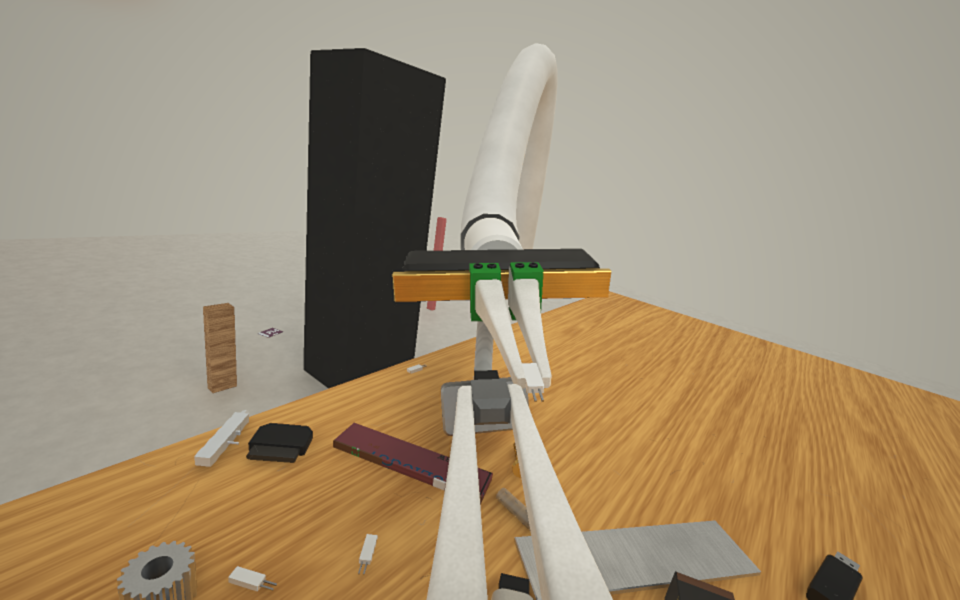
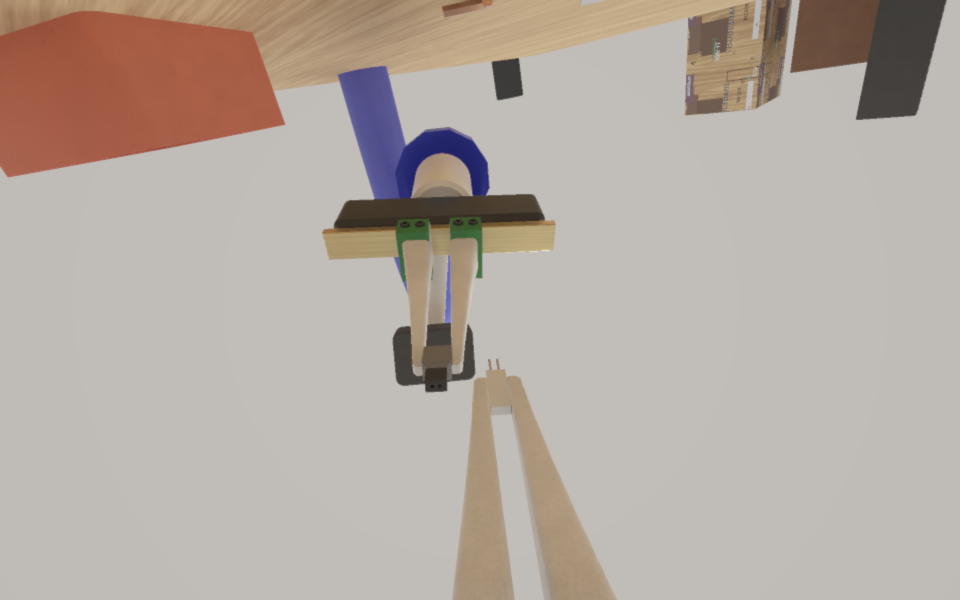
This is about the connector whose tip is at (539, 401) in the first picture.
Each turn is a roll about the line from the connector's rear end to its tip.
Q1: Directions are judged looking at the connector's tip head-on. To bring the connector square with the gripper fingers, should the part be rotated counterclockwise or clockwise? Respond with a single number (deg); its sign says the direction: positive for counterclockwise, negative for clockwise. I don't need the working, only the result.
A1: 0

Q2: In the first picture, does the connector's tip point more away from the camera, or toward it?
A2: toward
